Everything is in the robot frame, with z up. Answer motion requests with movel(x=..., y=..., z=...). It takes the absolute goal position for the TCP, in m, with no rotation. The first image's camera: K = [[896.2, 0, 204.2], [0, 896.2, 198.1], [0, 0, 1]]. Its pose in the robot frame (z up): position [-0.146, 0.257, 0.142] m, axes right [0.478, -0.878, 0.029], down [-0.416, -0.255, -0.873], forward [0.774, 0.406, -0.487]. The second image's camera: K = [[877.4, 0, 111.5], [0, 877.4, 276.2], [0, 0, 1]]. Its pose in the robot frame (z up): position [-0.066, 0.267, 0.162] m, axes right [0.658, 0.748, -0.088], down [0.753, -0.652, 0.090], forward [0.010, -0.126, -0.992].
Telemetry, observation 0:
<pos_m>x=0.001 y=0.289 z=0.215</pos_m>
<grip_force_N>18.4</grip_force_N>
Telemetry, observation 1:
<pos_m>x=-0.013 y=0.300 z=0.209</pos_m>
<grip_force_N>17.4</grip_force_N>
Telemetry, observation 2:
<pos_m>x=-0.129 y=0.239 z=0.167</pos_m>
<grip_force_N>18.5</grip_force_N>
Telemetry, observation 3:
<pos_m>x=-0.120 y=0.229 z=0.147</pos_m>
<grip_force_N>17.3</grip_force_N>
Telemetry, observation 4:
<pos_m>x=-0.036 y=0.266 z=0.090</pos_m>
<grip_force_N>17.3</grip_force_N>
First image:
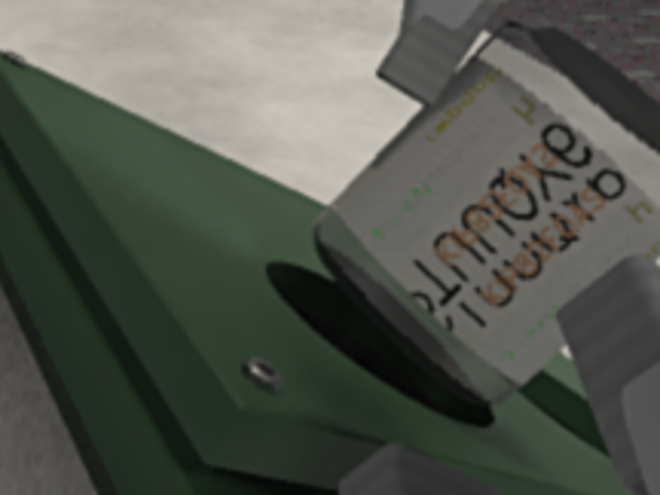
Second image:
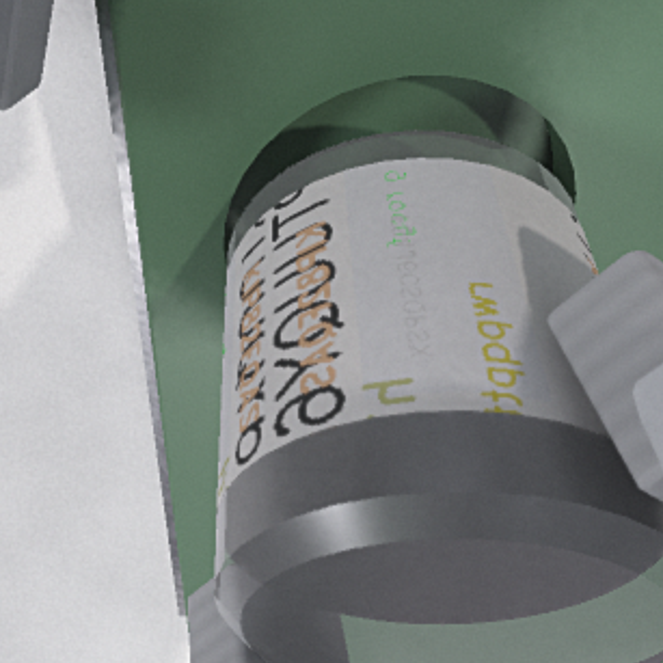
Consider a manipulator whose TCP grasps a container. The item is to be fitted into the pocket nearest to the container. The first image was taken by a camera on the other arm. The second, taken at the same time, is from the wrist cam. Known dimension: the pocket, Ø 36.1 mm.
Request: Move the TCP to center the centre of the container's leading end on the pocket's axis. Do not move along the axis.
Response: movel(x=-0.035, y=0.267, z=0.090)

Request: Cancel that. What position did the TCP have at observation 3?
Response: x=-0.120 y=0.229 z=0.147
